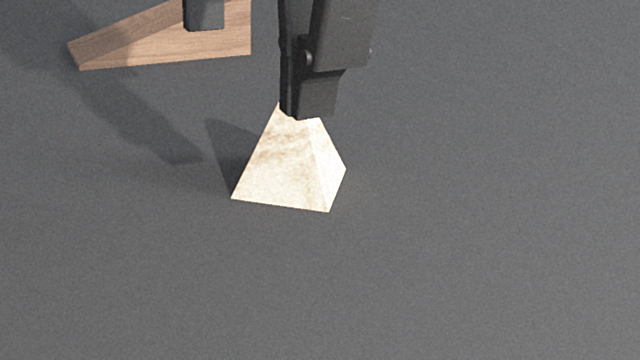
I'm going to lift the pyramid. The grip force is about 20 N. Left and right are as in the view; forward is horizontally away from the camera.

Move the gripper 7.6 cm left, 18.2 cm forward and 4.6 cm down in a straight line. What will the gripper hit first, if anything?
The wedge
